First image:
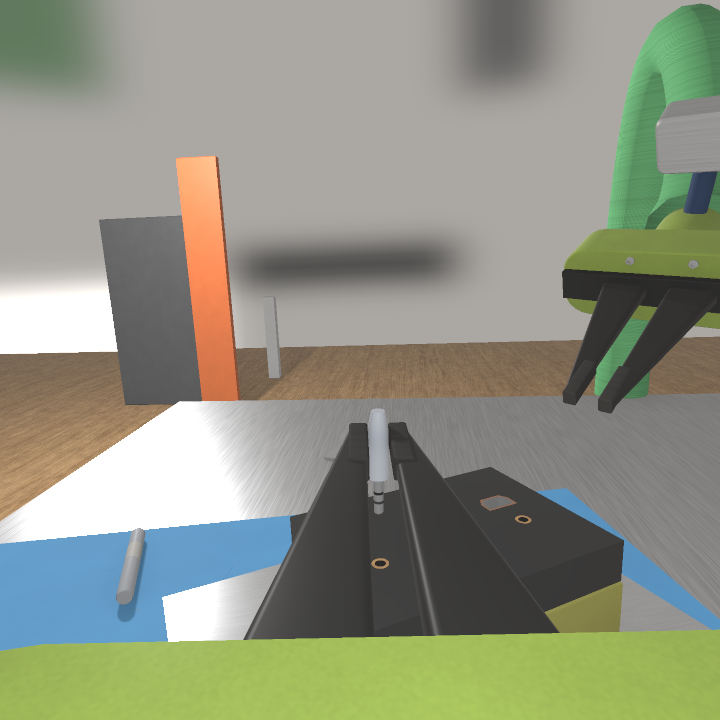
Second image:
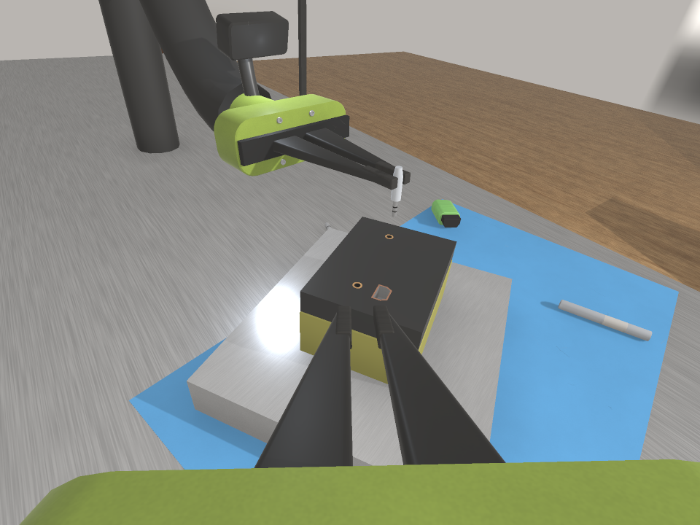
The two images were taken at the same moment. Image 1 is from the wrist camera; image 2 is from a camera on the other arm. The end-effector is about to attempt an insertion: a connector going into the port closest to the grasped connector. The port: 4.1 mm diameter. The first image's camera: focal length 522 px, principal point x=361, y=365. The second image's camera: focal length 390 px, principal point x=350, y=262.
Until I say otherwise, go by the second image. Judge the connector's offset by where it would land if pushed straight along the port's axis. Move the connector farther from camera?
Yes

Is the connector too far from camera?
No

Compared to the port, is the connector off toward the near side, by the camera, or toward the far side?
Toward the near side, 1.2 mm.

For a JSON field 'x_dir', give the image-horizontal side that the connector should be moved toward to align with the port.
left

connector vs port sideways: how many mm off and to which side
1.4 mm, right

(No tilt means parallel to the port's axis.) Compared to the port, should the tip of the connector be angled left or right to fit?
Left.

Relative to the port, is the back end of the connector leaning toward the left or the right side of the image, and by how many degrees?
Toward the left side, 2 degrees

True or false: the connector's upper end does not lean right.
true
